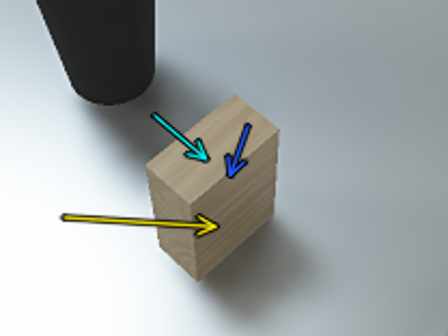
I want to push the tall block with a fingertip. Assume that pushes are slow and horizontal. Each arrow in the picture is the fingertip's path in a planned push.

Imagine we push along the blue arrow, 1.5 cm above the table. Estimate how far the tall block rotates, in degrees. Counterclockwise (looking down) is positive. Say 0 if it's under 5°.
0
